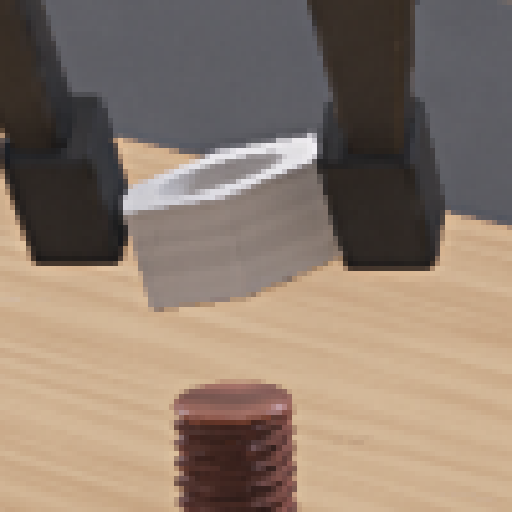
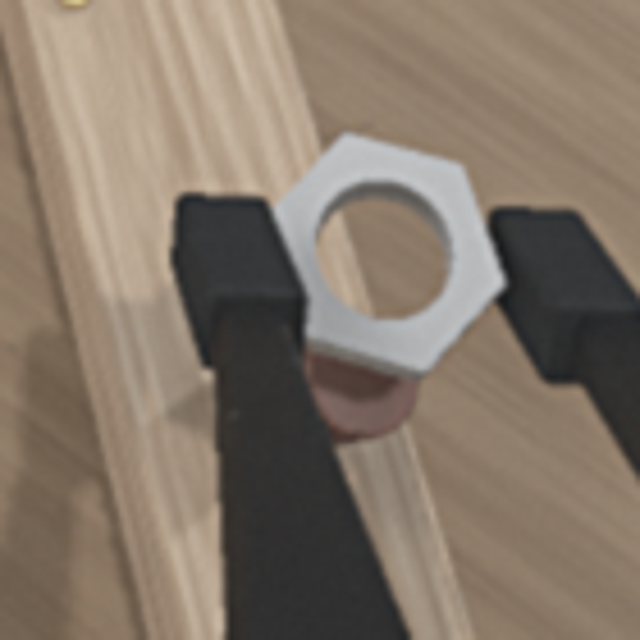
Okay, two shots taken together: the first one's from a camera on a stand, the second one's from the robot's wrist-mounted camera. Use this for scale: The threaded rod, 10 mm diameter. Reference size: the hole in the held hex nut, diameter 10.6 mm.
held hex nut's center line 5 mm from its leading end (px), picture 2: [382, 255]
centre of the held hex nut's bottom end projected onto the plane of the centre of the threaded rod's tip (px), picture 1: [251, 368]
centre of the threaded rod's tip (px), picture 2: [364, 375]
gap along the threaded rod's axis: 8.0 mm
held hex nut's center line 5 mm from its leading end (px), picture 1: [231, 215]
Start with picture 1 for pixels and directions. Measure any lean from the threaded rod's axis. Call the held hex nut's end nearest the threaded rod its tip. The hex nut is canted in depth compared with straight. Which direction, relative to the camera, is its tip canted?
Toward the camera
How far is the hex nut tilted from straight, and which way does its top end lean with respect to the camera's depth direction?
4 degrees, top end away from the camera
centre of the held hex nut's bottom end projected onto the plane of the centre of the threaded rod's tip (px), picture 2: [354, 277]
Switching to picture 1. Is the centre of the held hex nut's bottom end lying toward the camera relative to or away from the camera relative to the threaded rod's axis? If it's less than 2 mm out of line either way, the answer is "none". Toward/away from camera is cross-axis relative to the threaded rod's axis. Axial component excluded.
away
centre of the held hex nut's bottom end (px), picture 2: [380, 265]
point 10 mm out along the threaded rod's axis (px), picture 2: [397, 365]
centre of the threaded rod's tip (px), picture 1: [232, 398]
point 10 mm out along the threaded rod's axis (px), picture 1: [227, 277]
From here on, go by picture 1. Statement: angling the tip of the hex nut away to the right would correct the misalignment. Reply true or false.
false
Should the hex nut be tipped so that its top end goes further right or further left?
right
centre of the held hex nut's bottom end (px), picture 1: [247, 274]
